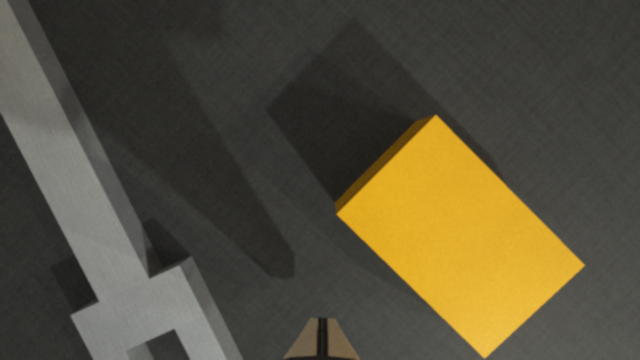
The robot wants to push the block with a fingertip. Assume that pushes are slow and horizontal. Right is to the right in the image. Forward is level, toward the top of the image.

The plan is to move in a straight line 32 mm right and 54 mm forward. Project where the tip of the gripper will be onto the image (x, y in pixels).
(399, 205)

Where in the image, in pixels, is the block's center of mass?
(447, 231)

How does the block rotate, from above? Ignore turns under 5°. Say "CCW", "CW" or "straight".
CW
